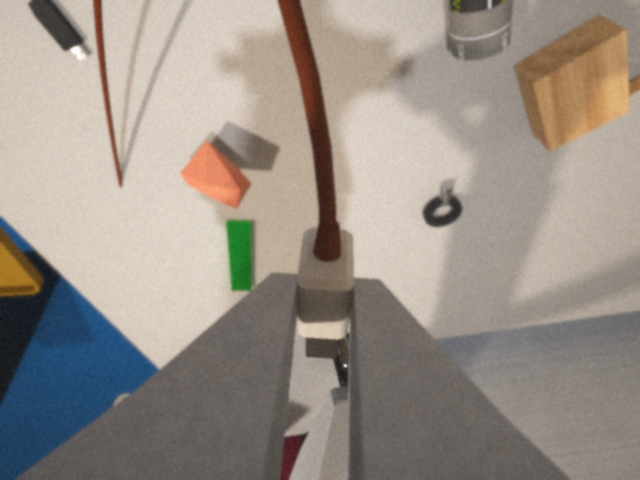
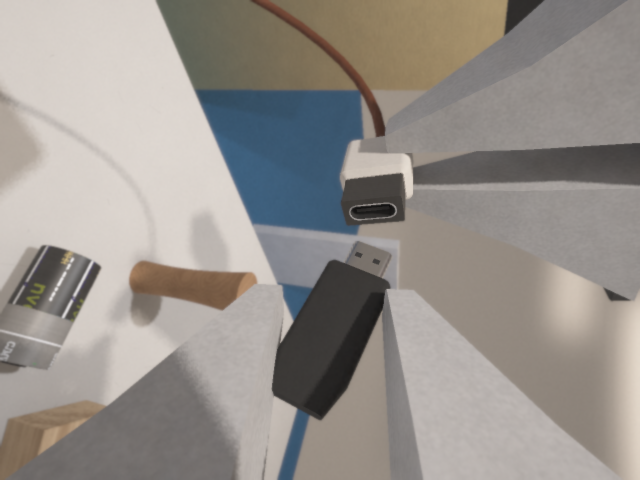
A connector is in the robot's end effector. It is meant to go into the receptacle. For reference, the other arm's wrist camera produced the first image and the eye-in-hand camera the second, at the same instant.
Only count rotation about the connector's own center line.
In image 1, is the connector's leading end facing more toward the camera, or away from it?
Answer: Toward
